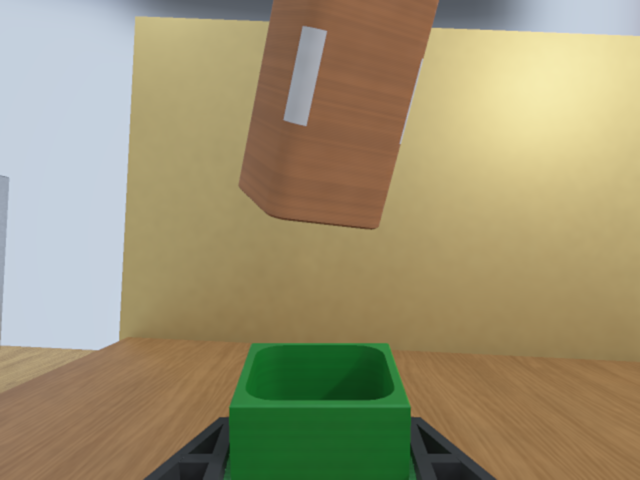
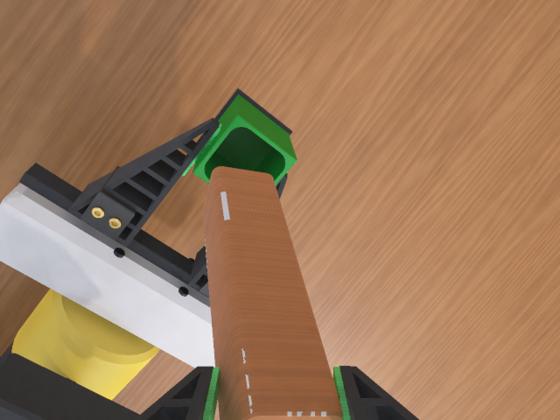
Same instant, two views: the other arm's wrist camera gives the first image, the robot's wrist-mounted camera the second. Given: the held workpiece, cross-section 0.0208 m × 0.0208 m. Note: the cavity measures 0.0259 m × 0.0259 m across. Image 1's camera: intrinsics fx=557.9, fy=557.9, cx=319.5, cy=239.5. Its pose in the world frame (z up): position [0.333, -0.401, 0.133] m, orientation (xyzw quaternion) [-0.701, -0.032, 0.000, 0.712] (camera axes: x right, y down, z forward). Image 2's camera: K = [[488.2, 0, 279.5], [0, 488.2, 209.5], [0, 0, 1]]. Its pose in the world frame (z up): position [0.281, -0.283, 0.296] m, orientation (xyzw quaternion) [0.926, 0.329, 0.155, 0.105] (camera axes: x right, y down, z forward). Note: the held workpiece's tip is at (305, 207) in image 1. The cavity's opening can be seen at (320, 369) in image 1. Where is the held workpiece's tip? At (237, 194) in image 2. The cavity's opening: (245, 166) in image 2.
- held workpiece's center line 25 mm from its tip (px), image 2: (246, 243)

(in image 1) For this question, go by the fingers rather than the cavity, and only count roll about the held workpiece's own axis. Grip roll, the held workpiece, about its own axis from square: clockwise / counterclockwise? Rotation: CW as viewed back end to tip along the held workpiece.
clockwise
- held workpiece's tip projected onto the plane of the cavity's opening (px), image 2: (238, 165)
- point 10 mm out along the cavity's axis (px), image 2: (245, 175)

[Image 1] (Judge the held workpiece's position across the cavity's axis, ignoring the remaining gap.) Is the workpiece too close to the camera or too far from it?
Too close
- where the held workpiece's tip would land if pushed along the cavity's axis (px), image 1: (306, 372)
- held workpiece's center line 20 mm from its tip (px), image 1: (331, 92)

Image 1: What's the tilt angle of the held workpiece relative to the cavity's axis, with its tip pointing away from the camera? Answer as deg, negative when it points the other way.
7
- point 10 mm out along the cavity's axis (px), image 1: (320, 317)
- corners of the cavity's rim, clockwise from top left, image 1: (258, 345), (381, 345), (399, 400), (240, 400)
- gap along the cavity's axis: 30.5 mm

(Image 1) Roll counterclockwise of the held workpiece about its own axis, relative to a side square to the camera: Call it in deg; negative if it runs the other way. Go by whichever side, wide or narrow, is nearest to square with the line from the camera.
25

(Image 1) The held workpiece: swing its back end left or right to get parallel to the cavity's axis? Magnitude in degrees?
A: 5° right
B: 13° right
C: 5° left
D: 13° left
D

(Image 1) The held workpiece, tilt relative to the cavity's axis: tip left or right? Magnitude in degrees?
13° left

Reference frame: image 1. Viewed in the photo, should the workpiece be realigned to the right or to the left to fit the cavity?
Right
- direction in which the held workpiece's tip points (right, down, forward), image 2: [-0.17, -0.60, 0.78]

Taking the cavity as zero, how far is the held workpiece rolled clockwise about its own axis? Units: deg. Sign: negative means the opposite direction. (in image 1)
-24
